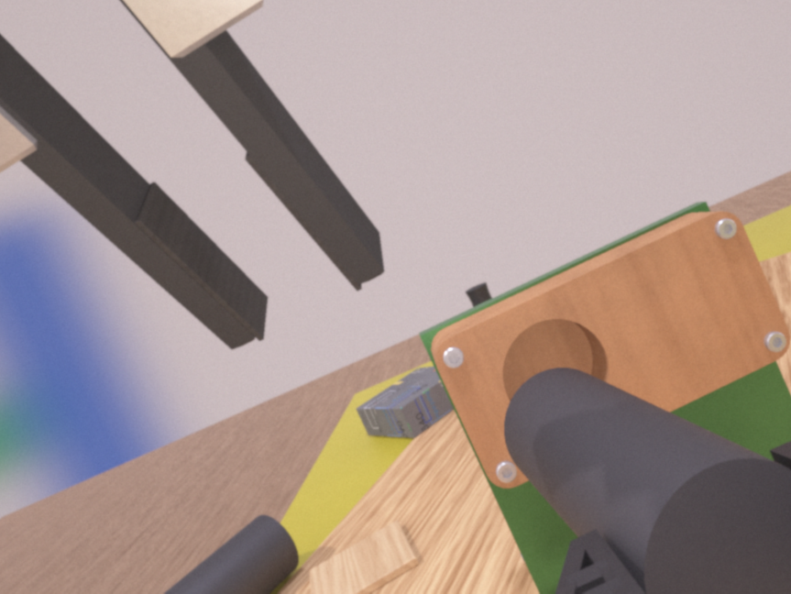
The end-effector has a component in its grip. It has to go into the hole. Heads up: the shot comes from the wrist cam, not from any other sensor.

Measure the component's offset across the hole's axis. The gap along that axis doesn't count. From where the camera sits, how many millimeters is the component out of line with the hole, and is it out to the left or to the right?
3.7 mm, to the left
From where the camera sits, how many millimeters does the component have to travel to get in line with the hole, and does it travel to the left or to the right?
3.7 mm, to the right
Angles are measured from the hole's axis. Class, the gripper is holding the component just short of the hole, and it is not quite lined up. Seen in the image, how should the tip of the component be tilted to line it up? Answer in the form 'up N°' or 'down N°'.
up 2°
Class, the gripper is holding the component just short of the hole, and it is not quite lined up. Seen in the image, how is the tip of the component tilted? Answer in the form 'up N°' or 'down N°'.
down 2°
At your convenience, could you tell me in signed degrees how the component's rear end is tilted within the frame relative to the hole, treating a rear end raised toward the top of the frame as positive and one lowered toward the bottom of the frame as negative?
+2°
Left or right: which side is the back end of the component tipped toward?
Right
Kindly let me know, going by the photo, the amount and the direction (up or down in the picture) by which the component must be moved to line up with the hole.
Up, 9.6 mm
